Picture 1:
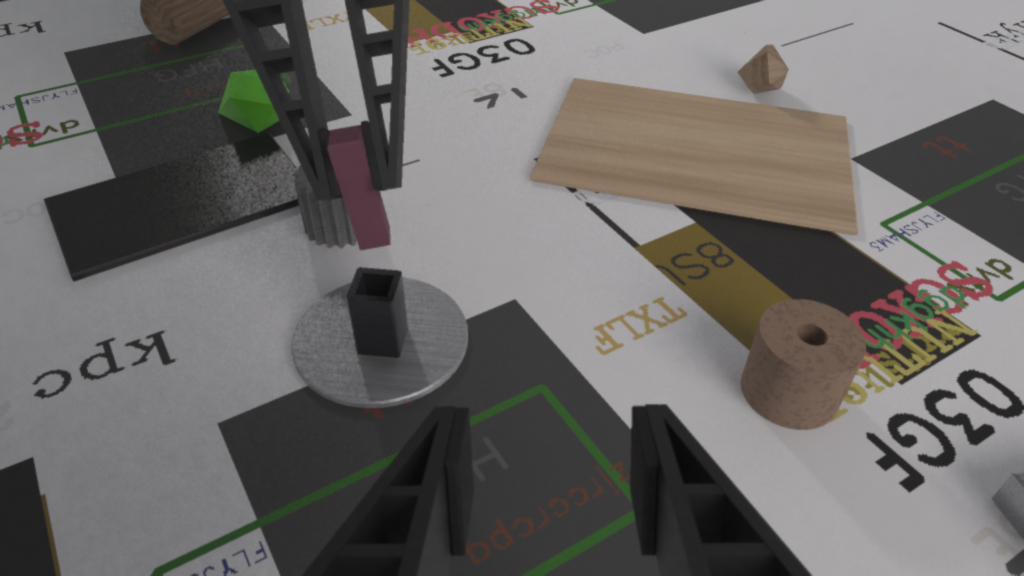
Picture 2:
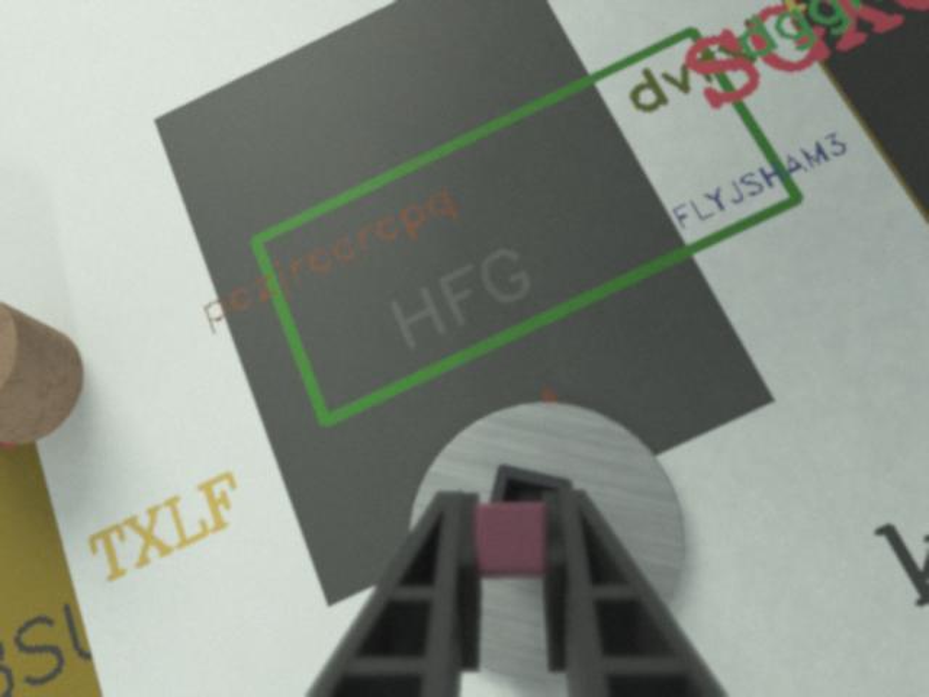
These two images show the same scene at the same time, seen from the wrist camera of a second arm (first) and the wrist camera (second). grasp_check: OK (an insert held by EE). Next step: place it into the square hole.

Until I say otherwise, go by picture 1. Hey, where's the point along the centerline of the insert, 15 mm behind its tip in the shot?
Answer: [360, 188]
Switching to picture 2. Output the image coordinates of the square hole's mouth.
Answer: [526, 509]
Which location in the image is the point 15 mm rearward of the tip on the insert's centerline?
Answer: [511, 545]
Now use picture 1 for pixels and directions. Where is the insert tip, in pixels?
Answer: [375, 239]
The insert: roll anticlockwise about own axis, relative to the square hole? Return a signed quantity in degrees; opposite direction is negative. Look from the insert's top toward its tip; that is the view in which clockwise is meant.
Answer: 15
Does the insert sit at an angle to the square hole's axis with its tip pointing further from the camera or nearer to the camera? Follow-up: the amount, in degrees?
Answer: 2° nearer
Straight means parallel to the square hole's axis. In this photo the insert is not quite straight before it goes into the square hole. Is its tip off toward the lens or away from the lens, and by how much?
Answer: Toward the lens, 2°
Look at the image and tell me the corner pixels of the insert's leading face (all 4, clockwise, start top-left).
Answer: [362, 233], [388, 229], [389, 245], [362, 250]
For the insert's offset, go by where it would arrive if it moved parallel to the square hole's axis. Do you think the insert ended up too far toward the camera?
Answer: No
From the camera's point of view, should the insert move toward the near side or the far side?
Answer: Toward the near side.
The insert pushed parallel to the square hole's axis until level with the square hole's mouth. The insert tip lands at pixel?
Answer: [379, 265]
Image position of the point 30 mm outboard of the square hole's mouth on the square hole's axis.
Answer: [359, 181]
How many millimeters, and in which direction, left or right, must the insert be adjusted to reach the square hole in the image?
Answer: 2 mm, left
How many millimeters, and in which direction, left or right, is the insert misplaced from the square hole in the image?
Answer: 2 mm, right
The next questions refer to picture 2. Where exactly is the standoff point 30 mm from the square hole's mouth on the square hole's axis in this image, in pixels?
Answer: [497, 477]
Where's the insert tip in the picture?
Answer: [511, 551]
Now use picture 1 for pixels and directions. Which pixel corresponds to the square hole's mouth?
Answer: [374, 284]
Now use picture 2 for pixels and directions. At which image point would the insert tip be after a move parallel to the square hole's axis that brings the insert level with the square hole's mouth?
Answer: [519, 555]
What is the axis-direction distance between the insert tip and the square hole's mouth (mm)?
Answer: 8
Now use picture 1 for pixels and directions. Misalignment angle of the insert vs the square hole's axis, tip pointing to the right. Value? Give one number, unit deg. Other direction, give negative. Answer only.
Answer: 7
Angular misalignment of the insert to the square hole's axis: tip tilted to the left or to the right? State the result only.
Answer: Right
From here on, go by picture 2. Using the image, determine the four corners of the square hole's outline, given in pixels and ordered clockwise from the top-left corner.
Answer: [507, 477], [558, 489], [546, 541], [494, 529]
